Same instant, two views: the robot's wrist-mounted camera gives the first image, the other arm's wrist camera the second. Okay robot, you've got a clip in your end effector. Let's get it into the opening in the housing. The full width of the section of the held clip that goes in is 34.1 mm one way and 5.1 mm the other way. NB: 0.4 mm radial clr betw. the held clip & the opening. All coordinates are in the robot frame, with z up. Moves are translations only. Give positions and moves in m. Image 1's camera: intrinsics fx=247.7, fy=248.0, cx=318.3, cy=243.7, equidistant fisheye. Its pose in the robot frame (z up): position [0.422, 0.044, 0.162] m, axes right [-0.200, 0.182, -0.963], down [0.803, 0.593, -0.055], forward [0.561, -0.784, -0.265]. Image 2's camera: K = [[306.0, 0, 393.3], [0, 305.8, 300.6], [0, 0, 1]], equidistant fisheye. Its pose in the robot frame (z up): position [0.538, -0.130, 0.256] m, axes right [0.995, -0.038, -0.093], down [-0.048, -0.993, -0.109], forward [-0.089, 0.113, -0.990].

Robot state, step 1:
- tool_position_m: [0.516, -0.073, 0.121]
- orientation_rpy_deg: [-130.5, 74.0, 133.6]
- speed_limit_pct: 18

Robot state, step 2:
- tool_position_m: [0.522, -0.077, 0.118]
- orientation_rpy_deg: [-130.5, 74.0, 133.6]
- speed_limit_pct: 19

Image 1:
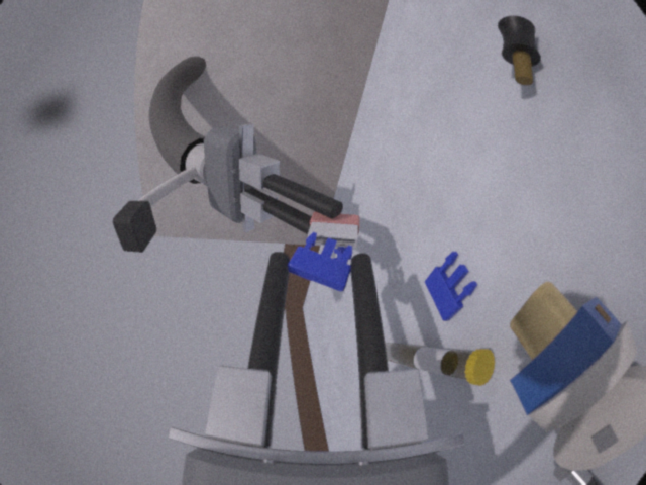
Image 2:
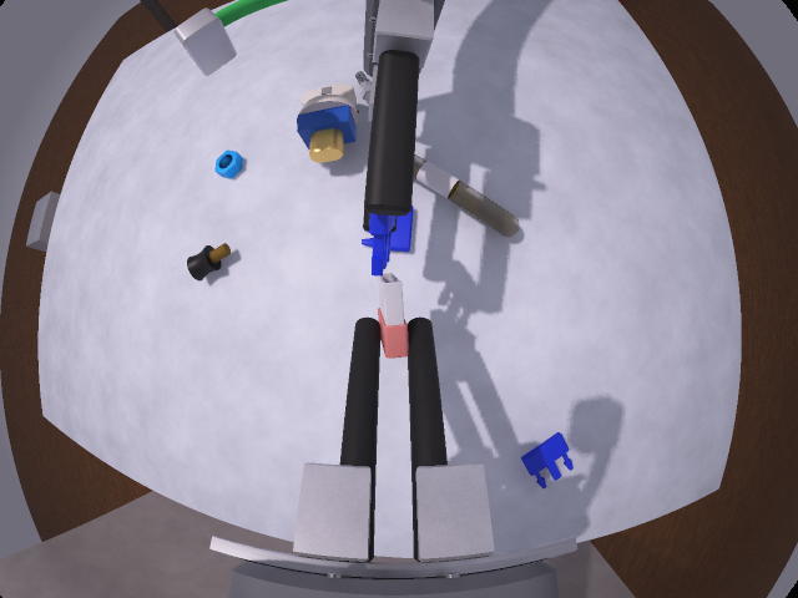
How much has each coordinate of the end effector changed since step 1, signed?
[0.006, -0.004, -0.003]
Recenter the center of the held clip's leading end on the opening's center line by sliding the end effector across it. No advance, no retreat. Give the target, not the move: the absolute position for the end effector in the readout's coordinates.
[0.525, -0.077, 0.117]
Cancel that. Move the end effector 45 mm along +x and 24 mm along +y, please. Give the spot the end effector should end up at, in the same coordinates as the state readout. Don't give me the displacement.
[0.567, -0.053, 0.118]
